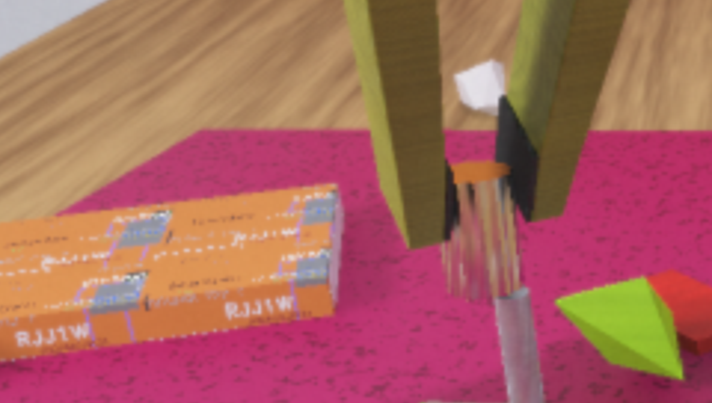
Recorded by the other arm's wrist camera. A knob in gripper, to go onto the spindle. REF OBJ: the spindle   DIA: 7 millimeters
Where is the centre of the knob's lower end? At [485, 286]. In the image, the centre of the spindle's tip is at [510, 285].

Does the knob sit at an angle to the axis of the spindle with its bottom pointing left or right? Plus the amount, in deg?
2° left
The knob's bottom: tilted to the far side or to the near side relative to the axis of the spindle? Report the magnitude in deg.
2° to the near side
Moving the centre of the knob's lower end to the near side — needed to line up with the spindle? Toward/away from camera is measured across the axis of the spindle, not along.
no
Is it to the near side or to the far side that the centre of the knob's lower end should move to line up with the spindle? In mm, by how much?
5.2 mm to the far side
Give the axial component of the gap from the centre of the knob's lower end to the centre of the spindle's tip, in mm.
2.8
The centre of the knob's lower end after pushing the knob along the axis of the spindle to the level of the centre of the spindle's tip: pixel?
[487, 299]
